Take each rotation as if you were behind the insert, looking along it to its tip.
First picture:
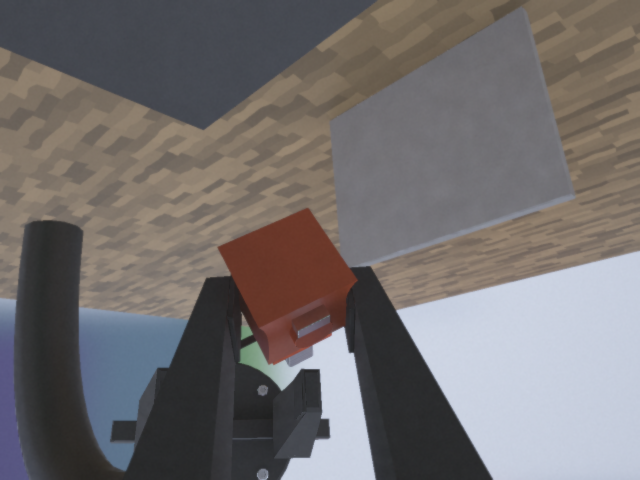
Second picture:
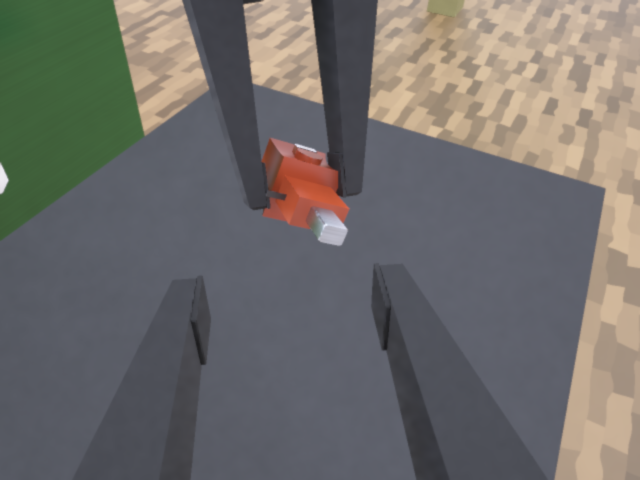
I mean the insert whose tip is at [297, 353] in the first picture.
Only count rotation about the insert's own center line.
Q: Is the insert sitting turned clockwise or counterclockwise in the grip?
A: counterclockwise
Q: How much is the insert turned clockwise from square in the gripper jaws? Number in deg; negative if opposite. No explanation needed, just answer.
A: -23
